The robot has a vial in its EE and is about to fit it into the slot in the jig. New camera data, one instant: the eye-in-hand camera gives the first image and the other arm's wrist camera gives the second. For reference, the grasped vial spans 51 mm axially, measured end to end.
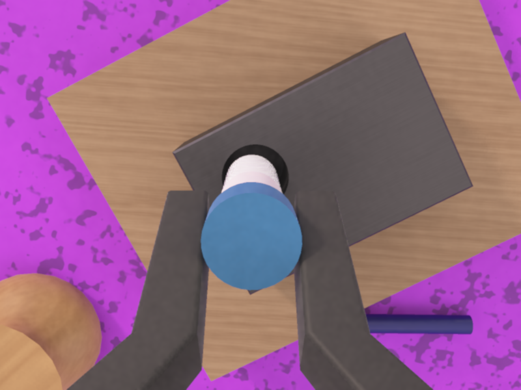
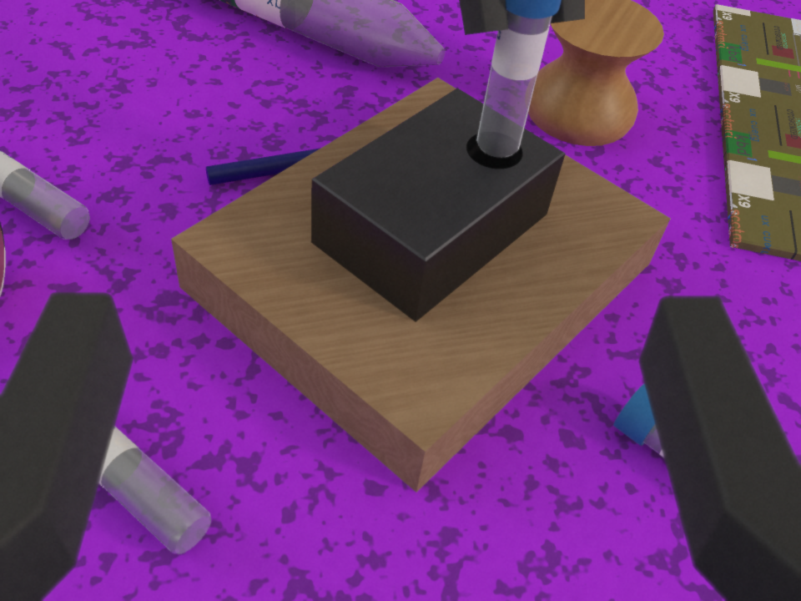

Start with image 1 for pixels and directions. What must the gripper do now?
It's lined up and straight, so guide it straight in.
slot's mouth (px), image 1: (255, 177)
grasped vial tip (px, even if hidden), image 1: (251, 179)
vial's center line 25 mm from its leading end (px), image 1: (251, 202)
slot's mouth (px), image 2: (494, 150)
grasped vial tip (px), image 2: (497, 144)
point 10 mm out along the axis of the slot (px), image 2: (501, 120)
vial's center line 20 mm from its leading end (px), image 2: (511, 83)
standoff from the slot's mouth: 2 mm
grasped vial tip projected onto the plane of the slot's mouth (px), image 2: (496, 149)
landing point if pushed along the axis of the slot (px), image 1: (251, 178)
